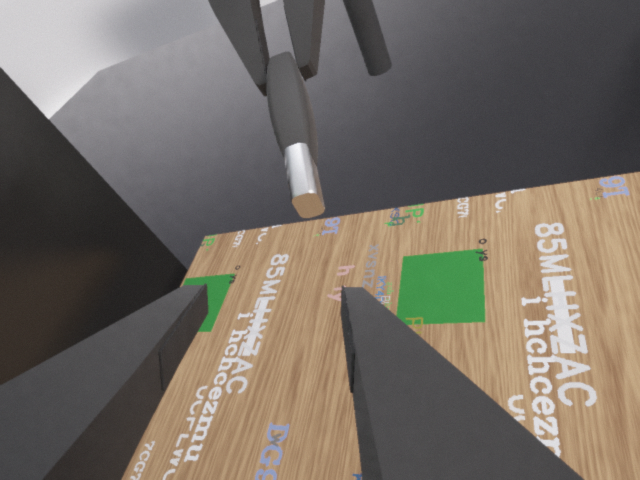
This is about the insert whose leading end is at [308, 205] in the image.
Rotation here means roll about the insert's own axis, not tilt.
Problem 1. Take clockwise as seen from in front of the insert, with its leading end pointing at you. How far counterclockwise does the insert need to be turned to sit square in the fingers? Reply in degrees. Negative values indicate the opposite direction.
+5
